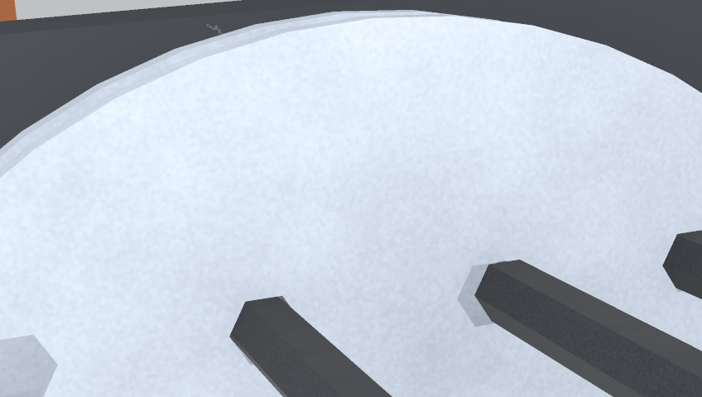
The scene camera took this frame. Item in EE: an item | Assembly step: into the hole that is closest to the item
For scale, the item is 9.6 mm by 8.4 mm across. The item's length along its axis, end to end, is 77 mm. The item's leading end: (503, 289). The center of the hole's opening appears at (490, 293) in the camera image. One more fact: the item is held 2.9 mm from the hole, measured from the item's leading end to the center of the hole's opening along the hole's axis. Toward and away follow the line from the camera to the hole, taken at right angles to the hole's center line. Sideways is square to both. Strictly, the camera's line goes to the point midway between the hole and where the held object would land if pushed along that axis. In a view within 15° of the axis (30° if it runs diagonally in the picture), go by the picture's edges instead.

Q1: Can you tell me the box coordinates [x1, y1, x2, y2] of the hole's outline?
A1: [458, 261, 521, 326]
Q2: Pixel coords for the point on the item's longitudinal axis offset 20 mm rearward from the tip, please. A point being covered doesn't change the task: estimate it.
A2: (570, 326)
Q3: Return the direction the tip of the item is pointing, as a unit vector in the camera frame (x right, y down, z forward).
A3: [-0.32, -0.18, 0.93]
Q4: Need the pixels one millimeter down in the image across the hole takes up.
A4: 6.9
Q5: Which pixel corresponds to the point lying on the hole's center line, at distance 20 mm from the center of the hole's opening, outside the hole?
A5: (554, 331)
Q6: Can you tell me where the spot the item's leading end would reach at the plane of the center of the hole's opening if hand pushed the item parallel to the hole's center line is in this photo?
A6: (495, 284)
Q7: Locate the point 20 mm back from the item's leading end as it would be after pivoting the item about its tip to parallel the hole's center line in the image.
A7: (570, 326)
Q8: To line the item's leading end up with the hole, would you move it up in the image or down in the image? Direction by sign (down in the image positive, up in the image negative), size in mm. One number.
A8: +1.5
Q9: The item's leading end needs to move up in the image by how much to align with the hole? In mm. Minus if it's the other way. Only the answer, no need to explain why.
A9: -1.5
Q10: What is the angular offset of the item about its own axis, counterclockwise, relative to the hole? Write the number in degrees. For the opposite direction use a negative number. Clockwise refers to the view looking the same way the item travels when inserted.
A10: 0
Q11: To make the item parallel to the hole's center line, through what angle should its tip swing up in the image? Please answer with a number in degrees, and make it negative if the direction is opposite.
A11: 0
